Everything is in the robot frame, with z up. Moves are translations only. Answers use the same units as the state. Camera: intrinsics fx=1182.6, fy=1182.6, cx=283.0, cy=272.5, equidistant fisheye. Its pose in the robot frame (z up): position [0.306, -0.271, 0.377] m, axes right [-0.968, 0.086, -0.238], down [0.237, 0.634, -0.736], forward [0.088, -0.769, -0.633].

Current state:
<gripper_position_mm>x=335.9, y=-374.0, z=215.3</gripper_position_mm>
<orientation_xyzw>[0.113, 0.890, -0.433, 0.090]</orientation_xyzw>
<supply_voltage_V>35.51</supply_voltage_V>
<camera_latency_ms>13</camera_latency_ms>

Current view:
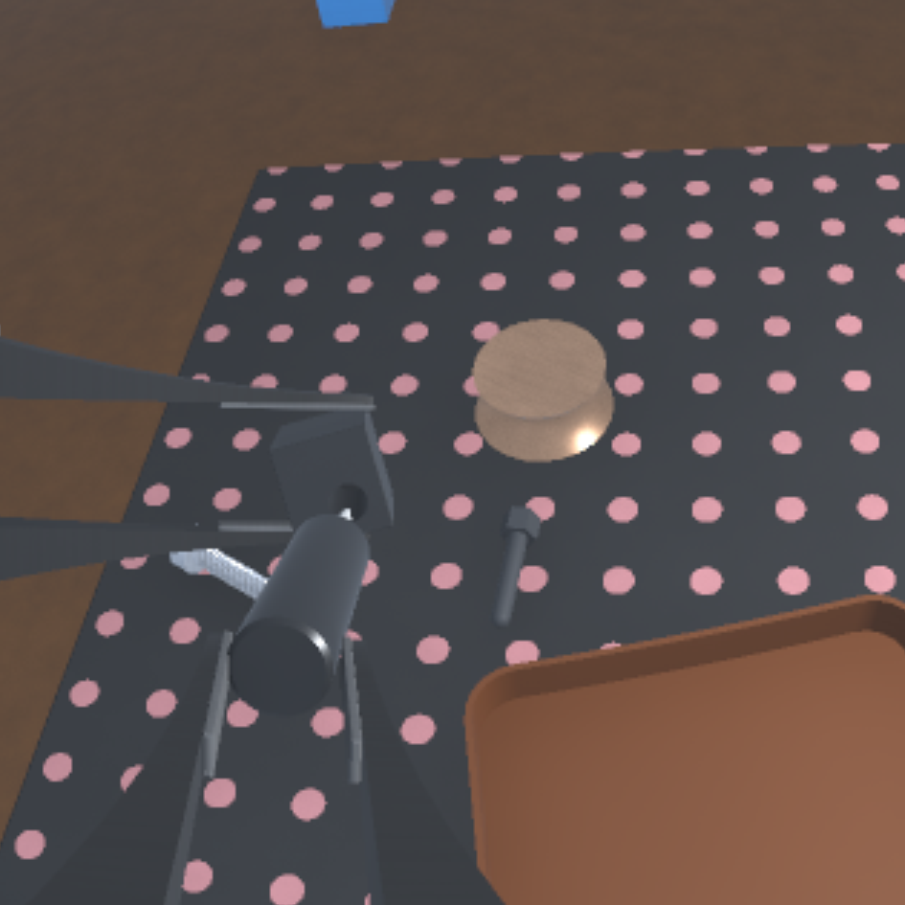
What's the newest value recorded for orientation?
[0.113, 0.890, -0.433, 0.090]
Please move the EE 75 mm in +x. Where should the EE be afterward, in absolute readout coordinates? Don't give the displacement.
x=410.9, y=-374.0, z=215.3
